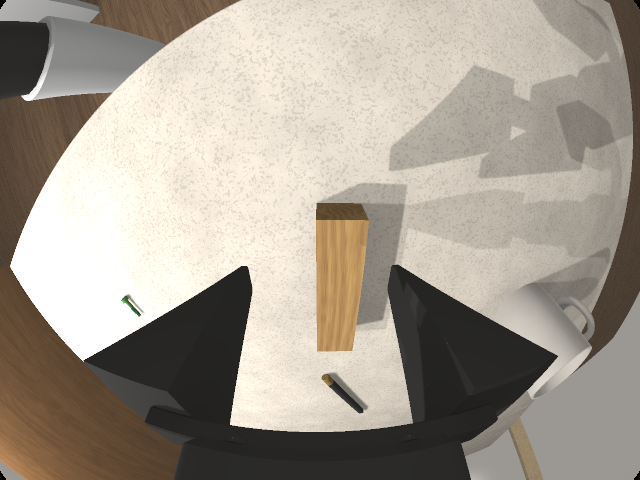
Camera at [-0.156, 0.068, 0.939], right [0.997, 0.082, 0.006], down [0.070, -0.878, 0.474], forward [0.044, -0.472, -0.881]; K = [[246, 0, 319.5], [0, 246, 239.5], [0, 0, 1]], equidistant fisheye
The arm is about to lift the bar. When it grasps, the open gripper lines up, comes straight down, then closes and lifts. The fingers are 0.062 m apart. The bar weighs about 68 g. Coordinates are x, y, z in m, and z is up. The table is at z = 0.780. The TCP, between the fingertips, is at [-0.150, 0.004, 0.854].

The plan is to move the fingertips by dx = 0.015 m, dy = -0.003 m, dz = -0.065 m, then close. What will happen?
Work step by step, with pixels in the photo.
Open fingertips: [294, 224] and [384, 224]
Their height above the table: 0.009 m
Way in: clear.
The fingers overlap it by 0.020 m from their tips.
Width at the pads: 0.030 m
Once gripped, the pads press on it head-on.
Weight: about 68 g
Center of mass: [337, 287], 0.050 m horizontally from the middle of where it's gripped
The pads can hold that.
Answer: It's held firmly, and lifts cleanly.

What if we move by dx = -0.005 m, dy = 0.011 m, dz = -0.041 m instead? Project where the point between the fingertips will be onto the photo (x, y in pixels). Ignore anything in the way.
[312, 218]

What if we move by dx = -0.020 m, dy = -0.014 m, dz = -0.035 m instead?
[282, 259]
